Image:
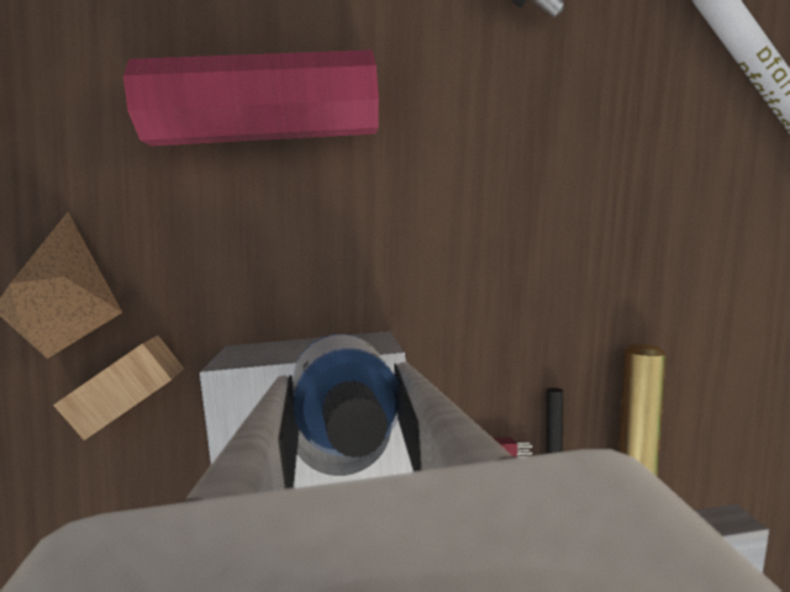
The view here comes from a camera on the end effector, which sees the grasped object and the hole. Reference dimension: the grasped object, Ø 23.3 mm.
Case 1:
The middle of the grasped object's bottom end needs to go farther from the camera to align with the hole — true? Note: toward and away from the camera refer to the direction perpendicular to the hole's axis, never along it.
Yes

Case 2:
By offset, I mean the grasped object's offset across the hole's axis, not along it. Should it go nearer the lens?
No

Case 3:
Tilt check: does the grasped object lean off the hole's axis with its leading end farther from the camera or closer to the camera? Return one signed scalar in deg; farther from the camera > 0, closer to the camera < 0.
-1

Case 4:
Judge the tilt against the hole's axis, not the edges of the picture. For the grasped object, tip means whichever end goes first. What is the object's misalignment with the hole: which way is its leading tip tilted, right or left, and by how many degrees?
Left, 5 degrees

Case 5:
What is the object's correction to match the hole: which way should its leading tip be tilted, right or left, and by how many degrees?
Right, 5 degrees
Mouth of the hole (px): (341, 427)
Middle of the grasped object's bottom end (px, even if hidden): (339, 377)
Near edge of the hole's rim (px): (338, 378)
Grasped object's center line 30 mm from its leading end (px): (353, 418)
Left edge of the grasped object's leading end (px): (300, 381)
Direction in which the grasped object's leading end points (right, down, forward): [-0.19, -0.13, 0.97]
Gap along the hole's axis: 9.5 mm
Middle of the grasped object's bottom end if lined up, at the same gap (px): (341, 441)
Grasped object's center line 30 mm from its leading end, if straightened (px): (341, 417)
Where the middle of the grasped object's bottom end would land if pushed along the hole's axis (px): (338, 368)
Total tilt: 5°
